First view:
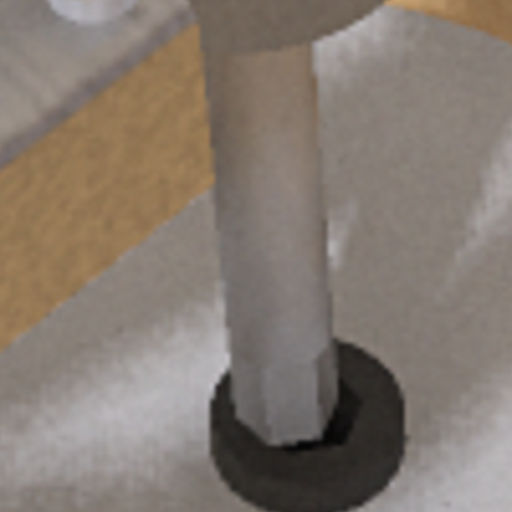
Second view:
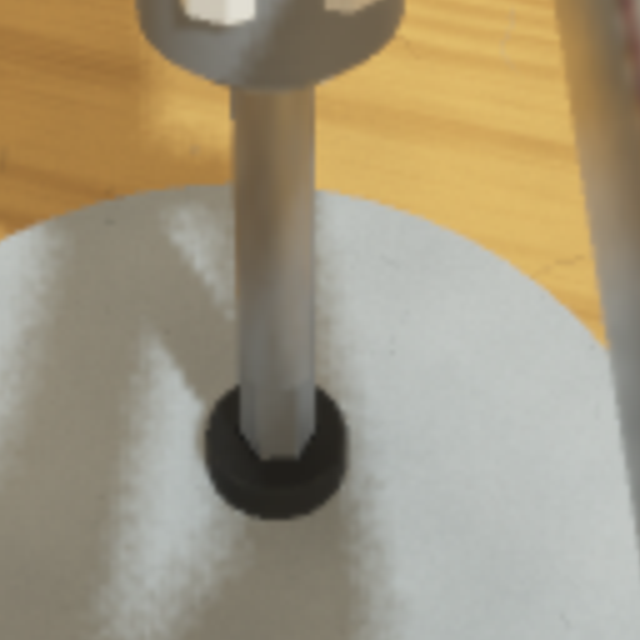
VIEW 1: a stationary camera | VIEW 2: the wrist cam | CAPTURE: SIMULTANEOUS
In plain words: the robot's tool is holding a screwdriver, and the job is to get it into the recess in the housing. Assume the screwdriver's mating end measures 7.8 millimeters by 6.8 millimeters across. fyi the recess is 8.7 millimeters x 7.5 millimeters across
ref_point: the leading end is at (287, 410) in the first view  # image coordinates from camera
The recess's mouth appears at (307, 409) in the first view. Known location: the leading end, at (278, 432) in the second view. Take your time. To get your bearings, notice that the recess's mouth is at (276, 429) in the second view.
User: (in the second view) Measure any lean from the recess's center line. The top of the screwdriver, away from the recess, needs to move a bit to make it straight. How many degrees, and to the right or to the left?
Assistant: 1.5° to the right
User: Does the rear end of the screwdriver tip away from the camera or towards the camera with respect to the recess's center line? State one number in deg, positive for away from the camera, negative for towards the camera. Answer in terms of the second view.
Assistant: -1.6
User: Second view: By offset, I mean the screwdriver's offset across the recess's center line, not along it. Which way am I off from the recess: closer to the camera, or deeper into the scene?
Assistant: Closer to the camera.
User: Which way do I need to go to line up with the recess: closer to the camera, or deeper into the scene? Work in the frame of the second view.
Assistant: Deeper into the scene.
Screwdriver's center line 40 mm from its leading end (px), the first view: (255, 48)
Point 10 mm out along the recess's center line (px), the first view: (305, 327)
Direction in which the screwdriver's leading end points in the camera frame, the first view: [0.04, 0.63, 0.77]
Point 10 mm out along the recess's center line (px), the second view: (278, 354)
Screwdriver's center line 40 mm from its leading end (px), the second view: (272, 114)
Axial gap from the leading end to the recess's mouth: 1.7 mm
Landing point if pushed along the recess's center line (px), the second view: (277, 445)
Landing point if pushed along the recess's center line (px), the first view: (287, 423)
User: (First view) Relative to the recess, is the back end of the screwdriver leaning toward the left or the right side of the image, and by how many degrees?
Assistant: Toward the left side, 2.2 degrees
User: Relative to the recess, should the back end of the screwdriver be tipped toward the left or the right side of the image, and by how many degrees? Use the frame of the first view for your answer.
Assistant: Toward the right side, 2.2 degrees
